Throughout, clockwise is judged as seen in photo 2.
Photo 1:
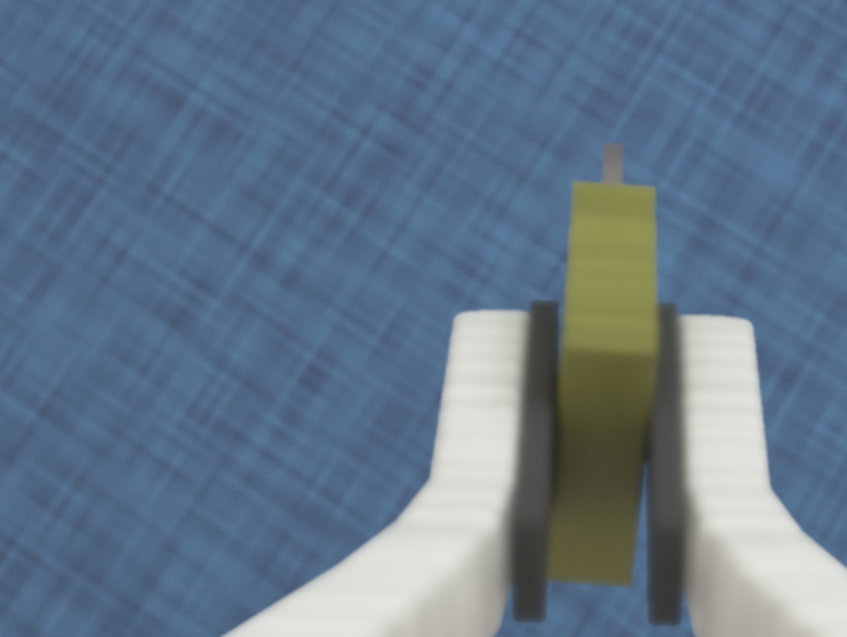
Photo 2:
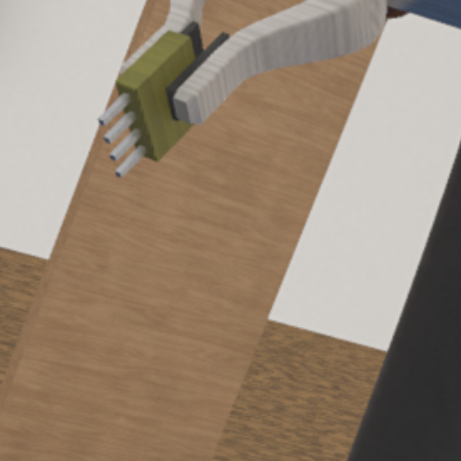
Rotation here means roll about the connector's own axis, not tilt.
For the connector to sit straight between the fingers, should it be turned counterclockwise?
no
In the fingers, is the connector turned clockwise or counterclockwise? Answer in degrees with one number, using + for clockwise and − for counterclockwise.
-3
